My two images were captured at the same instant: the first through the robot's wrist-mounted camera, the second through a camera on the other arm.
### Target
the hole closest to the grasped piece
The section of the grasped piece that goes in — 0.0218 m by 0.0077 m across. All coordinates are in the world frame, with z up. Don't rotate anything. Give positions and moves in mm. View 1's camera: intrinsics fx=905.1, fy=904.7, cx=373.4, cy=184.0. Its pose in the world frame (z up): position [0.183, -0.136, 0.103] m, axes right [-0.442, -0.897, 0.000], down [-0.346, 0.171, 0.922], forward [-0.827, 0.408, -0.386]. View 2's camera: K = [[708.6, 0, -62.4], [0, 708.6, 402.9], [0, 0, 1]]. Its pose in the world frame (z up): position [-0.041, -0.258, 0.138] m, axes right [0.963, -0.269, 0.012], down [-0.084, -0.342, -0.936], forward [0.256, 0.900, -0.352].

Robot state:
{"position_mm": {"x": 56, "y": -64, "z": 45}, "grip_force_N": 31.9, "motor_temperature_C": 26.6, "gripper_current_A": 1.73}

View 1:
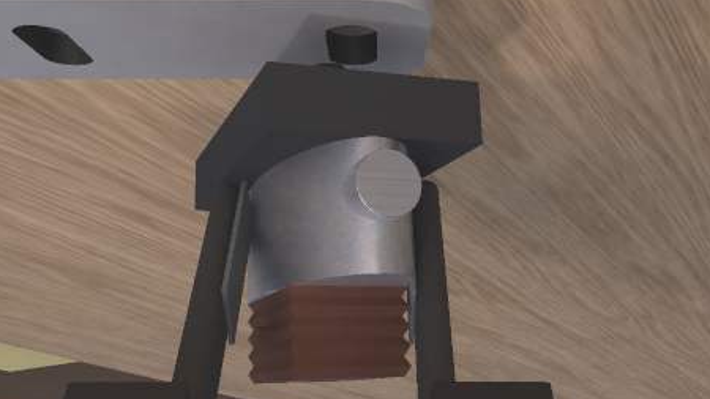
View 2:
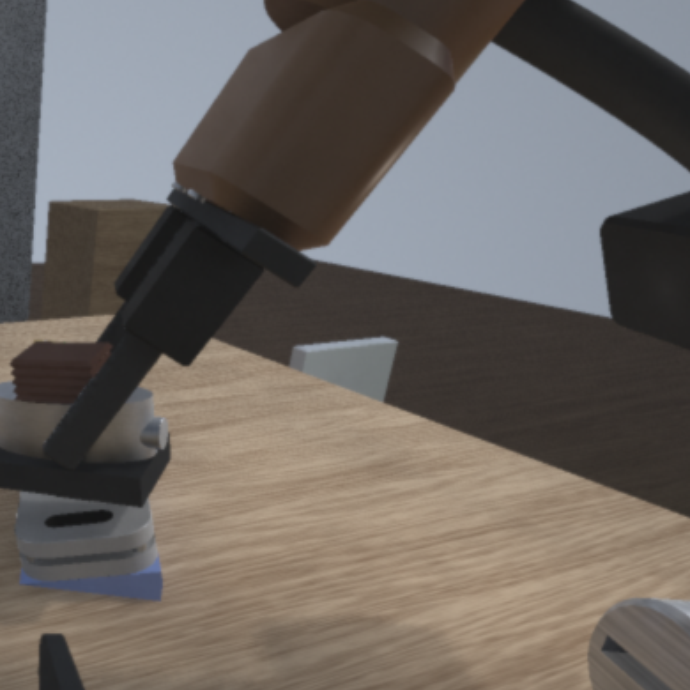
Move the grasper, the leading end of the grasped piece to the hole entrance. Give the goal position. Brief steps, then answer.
Now at {"x": 56, "y": -64, "z": 45}
Move by {"x": -1, "y": -6, "z": -6}
x: 56 - 1 = 55
y: -64 - 6 = -70
z: 45 - 6 = 39
Answer: {"x": 55, "y": -70, "z": 39}
